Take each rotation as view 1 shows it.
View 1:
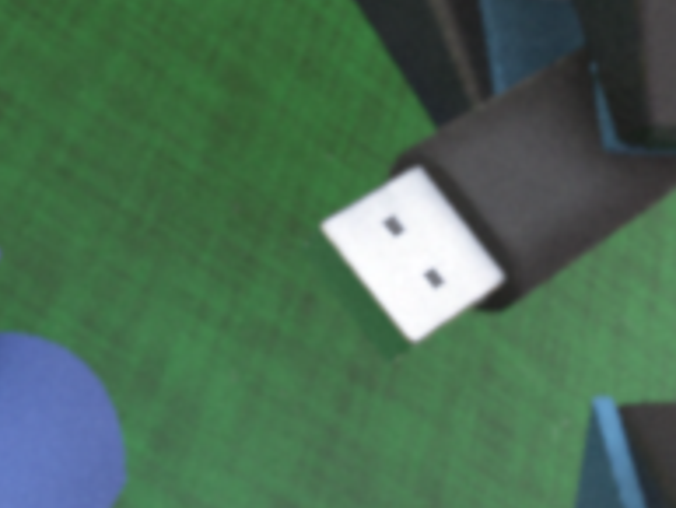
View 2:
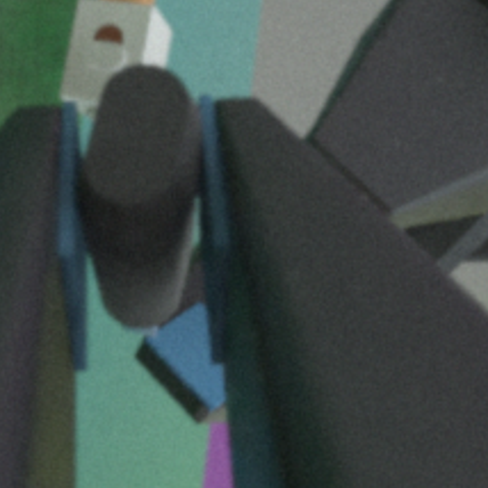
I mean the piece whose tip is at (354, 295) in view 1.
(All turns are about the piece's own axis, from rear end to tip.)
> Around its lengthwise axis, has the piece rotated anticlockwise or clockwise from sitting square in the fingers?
anticlockwise
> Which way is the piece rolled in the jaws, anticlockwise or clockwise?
anticlockwise
